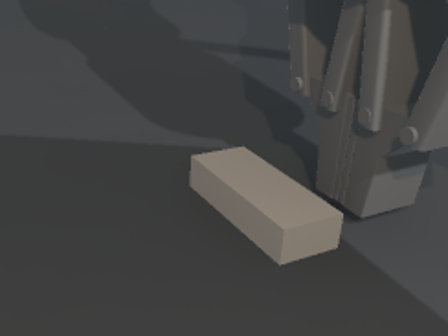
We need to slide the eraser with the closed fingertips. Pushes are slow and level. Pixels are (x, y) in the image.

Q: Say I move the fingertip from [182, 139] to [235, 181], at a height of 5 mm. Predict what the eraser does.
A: It slides along with almost no turn.

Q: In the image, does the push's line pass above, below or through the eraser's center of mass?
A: Through it

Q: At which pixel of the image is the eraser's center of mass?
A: [259, 198]

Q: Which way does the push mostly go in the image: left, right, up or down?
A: right
